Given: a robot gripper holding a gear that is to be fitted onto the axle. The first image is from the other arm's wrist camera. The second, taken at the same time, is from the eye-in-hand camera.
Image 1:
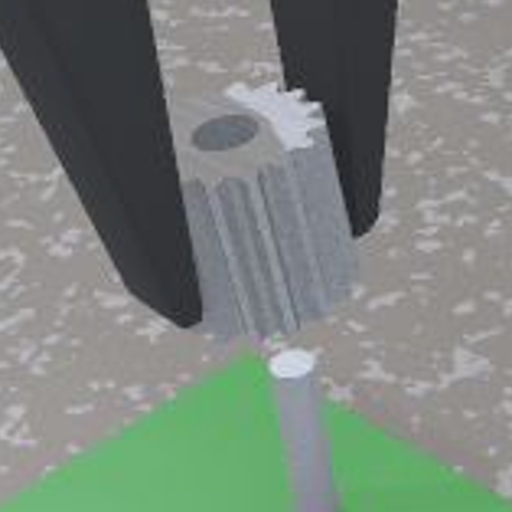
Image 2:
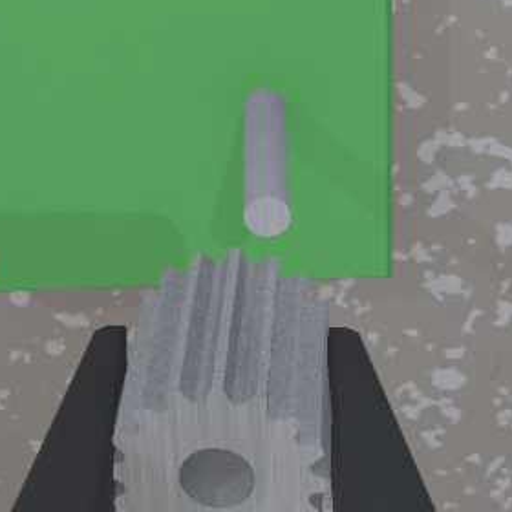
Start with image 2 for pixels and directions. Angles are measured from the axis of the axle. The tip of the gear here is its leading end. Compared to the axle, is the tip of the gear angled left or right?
Right.
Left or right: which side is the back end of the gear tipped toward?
Left
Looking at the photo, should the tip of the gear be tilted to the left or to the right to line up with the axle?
To the left.
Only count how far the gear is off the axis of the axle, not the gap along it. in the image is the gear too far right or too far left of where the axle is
too far left
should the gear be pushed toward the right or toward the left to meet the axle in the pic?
toward the right
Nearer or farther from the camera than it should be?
farther
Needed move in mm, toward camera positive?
3.2 mm
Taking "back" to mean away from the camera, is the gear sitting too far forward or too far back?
too far back
